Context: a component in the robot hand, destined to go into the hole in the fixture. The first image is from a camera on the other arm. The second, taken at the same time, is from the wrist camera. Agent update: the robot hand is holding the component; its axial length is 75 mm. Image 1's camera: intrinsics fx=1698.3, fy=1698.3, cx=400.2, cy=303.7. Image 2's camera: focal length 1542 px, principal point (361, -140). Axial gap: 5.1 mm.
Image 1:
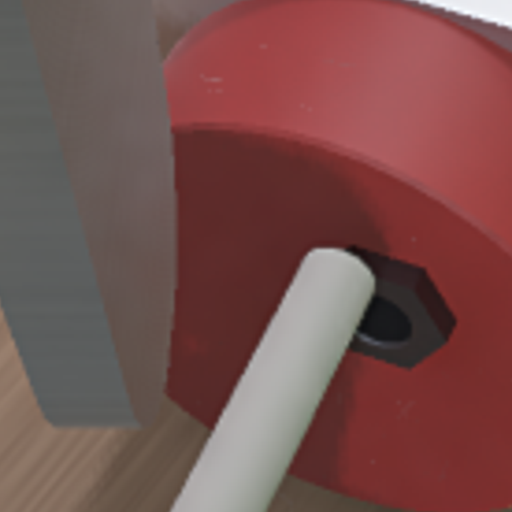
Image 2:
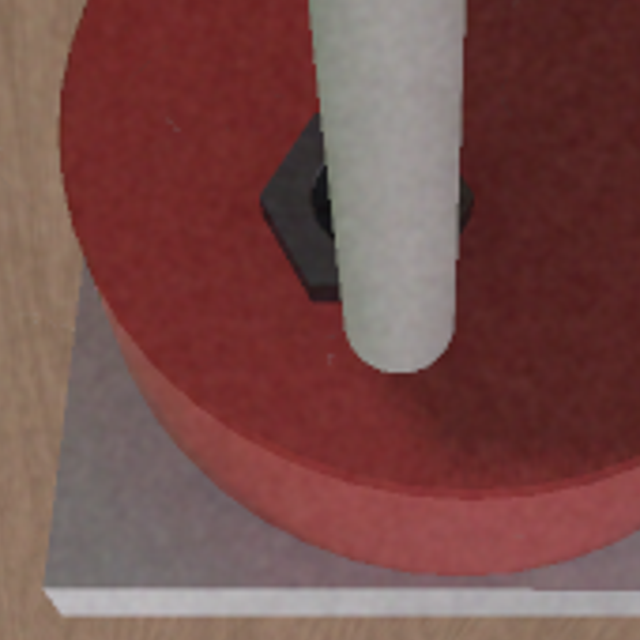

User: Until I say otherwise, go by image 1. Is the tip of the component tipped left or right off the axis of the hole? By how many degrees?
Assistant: left, 1.1°
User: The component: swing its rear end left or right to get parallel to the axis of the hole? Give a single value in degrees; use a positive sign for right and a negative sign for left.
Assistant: -1.1
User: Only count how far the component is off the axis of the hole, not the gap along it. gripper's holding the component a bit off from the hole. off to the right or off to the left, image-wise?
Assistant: to the left
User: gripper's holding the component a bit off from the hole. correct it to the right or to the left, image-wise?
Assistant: to the right
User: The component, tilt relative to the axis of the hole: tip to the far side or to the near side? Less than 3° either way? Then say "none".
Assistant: none
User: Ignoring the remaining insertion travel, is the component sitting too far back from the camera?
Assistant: No.
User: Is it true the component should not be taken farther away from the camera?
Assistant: No
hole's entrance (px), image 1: (375, 319)
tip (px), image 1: (339, 274)
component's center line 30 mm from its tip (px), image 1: (243, 464)
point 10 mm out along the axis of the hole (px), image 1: (346, 376)
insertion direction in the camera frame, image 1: [0.37, -0.73, 0.58]
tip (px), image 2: (399, 318)
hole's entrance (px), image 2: (366, 195)
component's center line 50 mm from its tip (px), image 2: (386, 3)
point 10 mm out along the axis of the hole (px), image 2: (364, 146)
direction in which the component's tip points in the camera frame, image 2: [0.03, 0.62, 0.78]
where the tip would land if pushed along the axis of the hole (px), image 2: (399, 339)
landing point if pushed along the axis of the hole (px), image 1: (355, 245)
